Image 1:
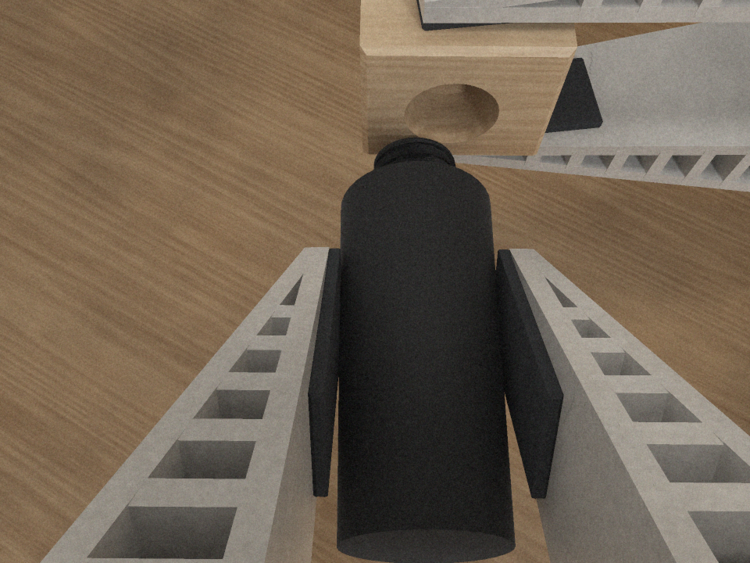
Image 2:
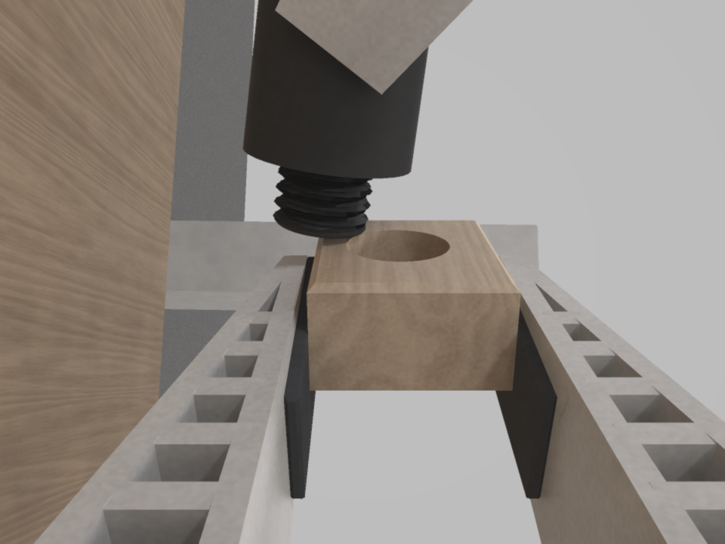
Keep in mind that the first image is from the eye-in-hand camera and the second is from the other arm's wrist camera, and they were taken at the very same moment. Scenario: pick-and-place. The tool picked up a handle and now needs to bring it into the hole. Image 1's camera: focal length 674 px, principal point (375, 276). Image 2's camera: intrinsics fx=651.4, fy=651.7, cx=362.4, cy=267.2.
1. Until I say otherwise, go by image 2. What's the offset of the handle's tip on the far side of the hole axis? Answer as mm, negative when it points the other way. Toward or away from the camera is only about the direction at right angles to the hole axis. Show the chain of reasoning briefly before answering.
Image 2: tip at (319, 224), hole at (397, 244)
Image 1: tip at (413, 164), hole at (451, 115)
Let g be the gap along the axis, d the offset away from image 2's camera, and s the offset to the right in image 2
s ≈ -12.7 mm
In image 2 it looks 3.1 mm out along the axis: 0.95 g + 0.3 d + 0.02 s = 3.1
In image 1 it looks -7.5 mm across the axis (right is positive): -0.99 d + 0.12 s = -7.5
Solving: g = 1.6 mm, d = 6.0 mm
So: 6.0
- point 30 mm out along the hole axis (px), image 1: (458, 271)
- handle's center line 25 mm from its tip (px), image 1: (417, 274)
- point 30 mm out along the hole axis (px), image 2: (401, 45)
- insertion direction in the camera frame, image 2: [0.00, 0.94, 0.34]
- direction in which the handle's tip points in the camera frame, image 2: [-0.14, 0.93, 0.34]
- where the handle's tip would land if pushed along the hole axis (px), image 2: (320, 234)
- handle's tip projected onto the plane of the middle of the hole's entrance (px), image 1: (413, 156)
